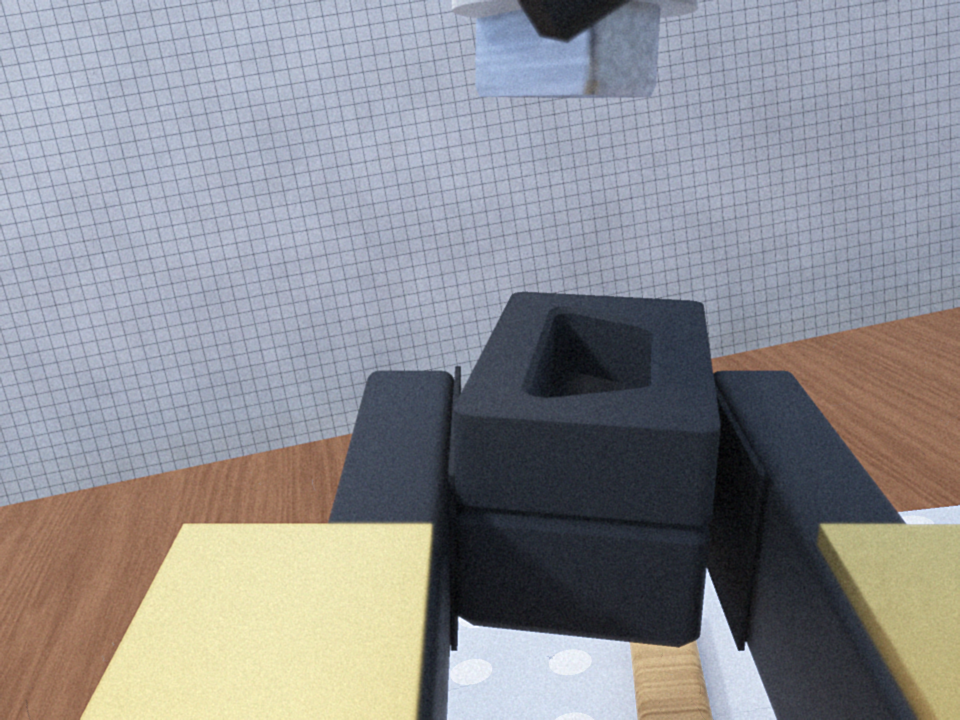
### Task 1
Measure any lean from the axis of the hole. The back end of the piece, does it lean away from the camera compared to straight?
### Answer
Yes
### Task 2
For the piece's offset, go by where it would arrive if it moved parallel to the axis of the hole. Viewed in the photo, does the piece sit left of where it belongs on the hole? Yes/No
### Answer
Yes
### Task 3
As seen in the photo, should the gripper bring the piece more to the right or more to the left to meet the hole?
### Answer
It should bring it more to the right.
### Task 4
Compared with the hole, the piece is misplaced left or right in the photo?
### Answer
Left
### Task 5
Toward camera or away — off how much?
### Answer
2.0 mm away from the camera.
